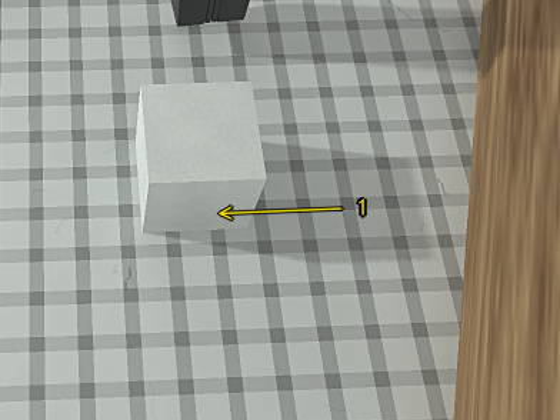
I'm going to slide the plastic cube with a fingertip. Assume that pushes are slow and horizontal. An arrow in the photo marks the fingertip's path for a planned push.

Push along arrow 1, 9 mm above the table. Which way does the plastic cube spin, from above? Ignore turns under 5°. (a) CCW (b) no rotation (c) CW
c
